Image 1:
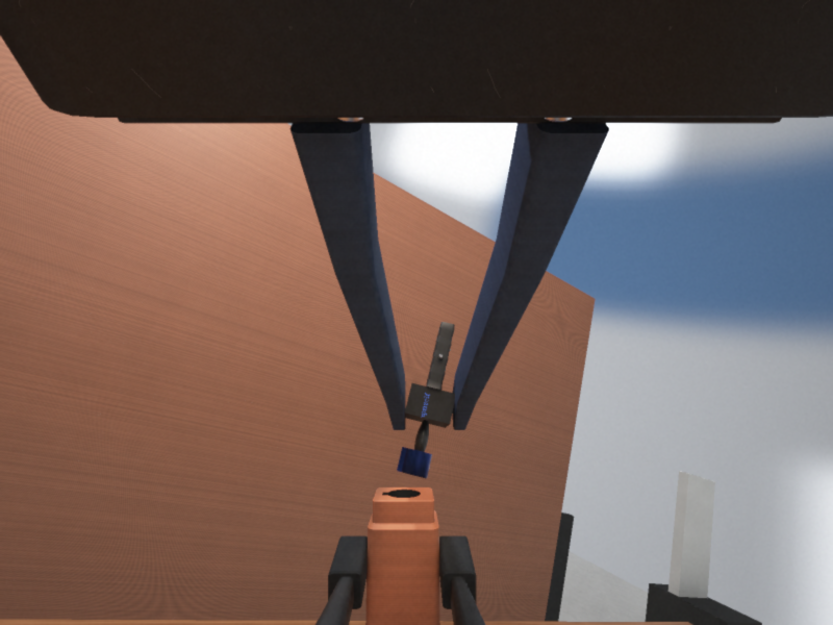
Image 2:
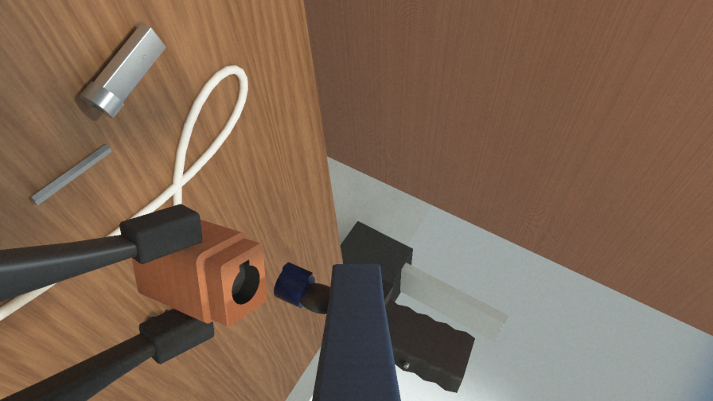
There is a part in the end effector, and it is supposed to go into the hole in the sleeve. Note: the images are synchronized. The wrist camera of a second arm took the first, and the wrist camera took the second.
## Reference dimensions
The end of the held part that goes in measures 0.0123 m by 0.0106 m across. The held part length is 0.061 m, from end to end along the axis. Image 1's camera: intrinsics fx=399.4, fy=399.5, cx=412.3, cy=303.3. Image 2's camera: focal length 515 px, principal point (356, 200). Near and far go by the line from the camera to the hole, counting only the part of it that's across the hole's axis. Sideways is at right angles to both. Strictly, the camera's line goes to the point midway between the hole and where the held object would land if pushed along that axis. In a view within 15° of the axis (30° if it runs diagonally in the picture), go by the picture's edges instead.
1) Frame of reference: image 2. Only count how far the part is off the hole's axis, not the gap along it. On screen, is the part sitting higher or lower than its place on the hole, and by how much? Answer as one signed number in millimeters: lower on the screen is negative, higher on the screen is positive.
+4.8 mm
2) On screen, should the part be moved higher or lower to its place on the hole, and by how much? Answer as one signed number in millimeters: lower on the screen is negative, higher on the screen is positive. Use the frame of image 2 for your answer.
-4.8 mm
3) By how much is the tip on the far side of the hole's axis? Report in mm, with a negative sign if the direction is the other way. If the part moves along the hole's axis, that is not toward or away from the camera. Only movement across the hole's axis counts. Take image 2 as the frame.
11.5
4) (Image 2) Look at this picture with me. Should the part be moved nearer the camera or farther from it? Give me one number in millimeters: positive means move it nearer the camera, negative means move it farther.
+11.5 mm
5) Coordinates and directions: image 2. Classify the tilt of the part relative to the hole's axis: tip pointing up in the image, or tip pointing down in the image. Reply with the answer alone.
up
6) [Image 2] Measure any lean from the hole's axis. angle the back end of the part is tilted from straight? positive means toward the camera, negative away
-16°
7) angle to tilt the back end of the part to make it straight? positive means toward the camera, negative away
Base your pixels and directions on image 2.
+16°
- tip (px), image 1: (413, 475)
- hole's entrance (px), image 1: (403, 493)
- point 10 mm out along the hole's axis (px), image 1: (404, 463)
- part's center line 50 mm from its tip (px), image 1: (440, 353)
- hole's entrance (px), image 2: (246, 284)
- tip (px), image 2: (281, 281)
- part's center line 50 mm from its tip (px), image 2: (429, 347)
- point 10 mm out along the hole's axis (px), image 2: (271, 294)
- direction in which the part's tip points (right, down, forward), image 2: [-0.90, -0.35, 0.24]
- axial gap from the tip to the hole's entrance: 3.7 mm
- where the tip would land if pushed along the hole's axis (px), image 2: (272, 278)
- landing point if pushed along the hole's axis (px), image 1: (413, 485)
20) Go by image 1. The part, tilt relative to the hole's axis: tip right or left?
left
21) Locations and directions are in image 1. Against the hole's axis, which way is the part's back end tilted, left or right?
right
